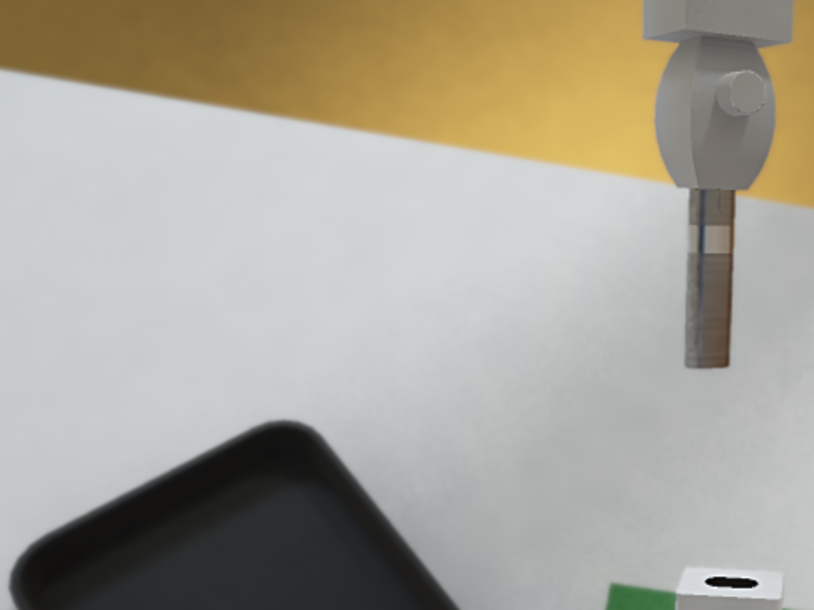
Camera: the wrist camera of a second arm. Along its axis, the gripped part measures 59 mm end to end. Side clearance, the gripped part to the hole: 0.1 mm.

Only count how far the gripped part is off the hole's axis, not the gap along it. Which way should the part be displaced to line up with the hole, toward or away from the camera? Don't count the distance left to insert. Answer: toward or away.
toward

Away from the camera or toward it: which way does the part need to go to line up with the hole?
toward

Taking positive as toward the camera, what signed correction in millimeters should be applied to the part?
+4 mm

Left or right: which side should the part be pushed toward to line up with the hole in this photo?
right
